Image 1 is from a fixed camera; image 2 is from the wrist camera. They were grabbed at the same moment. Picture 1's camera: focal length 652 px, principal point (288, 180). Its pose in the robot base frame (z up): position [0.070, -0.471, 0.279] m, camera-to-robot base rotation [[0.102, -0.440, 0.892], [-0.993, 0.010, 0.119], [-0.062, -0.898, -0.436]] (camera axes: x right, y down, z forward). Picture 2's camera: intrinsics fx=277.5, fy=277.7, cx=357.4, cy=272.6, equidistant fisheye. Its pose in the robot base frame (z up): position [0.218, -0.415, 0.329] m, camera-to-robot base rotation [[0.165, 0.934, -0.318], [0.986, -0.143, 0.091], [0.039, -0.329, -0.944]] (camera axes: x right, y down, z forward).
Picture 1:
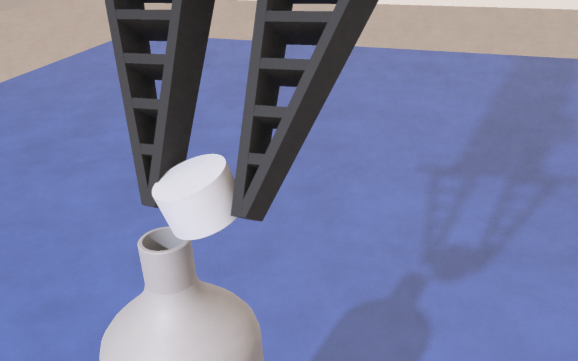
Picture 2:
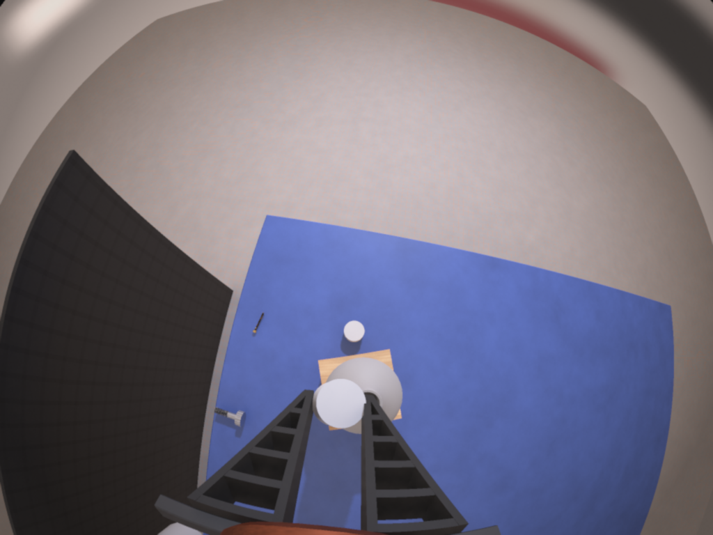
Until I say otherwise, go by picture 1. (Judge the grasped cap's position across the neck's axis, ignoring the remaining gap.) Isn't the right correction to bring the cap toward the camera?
No
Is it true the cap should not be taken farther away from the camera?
No
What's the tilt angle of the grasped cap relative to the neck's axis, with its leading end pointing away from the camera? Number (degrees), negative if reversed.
0
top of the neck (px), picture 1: (164, 239)
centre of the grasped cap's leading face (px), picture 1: (209, 215)
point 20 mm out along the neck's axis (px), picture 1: (154, 181)
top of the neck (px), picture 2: (367, 404)
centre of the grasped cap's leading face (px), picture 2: (334, 403)
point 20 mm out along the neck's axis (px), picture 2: (370, 409)
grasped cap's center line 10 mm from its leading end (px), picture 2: (339, 403)
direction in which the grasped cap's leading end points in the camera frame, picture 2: [-0.30, 0.45, 0.84]
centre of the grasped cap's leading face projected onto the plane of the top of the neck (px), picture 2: (335, 401)
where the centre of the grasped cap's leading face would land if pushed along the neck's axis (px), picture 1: (213, 246)
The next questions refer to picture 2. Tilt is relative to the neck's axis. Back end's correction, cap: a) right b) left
b
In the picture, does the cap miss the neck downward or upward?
It misses upward in the picture.
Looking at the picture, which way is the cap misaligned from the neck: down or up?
Up
